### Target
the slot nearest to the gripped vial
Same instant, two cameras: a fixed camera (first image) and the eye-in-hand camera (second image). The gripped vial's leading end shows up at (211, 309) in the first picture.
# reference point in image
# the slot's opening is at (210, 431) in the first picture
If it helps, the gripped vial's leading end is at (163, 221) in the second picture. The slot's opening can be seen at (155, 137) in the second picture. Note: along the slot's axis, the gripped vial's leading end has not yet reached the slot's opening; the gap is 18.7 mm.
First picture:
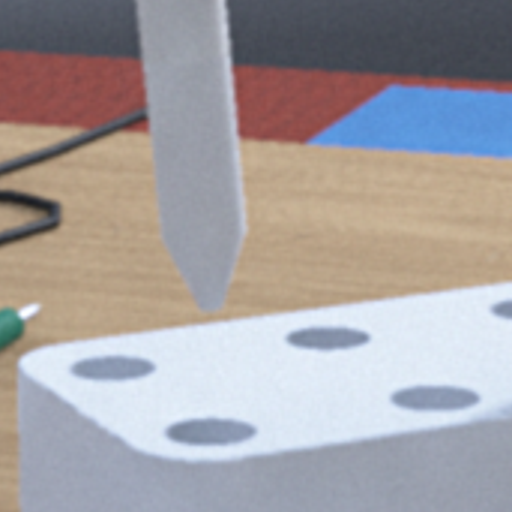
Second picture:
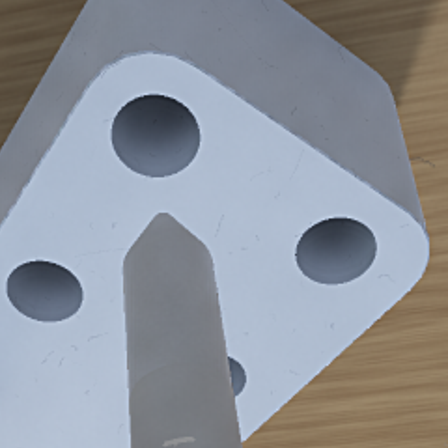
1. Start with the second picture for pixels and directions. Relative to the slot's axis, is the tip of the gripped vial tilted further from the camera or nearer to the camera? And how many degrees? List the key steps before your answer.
If it were straight, the gripped vial would be seen about 34° from end-on
It's seen about 34° from end-on
Its tail end leans 34 - 34 = 0°
Final answer: 0°
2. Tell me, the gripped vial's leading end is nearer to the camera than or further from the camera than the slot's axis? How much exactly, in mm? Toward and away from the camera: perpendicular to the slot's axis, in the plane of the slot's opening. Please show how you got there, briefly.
The second picture: tip at (163, 221), slot at (155, 137)
The first picture: tip at (211, 309), slot at (210, 431)
Let g be the gap along the axis, d the offset away from the second picture's camera, and s the offset to the right in the second picture
s ≈ 2.3 mm
In the second picture it looks 12.4 mm out along the axis: 0.49 g + 0.87 d - 0.01 s = 12.4
In the first picture it looks 19.2 mm out along the axis: 0.96 g + 0.23 d + 0.18 s = 19.2
Solving: g = 18.7 mm, d = 3.8 mm
Final answer: 3.8 mm further
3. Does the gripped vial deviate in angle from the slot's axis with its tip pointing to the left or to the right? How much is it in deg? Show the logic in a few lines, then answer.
Tip at (163, 221)
30 mm back along its center line: (176, 348)
If it were straight, that would be at (154, 348)
The difference has a component of 21.8 px to the right
At about 7.31 px/mm, that's 21.8 / 7.31 = 3.0 mm
Its tail end leans asin(3.0 / 30) = 6° that way, so its tip points to the left
Final answer: 6° left
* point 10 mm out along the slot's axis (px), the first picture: (209, 370)
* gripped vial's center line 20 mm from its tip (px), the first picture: (198, 185)
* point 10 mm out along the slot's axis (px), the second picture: (152, 169)
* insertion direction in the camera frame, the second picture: [0.02, -0.75, 0.66]
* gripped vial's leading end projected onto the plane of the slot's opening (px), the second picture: (167, 158)
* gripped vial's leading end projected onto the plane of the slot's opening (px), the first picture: (212, 423)
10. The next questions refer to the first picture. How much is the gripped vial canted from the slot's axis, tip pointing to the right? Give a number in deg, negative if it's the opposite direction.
5
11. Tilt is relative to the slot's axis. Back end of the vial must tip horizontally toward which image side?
Right
